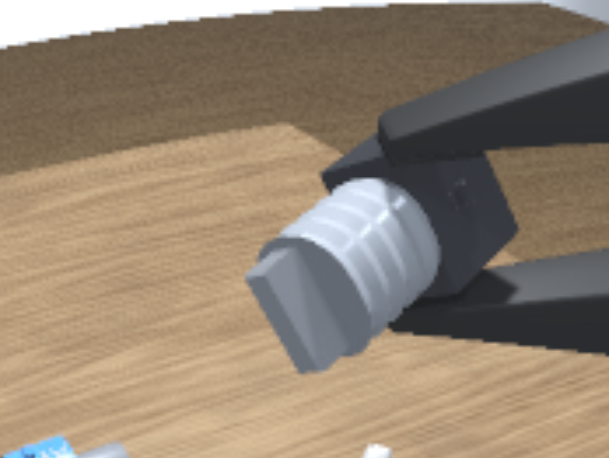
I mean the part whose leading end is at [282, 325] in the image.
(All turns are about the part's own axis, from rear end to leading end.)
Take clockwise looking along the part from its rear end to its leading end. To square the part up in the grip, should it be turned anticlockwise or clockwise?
anticlockwise

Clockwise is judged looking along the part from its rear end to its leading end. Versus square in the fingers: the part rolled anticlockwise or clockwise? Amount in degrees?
clockwise, 31°
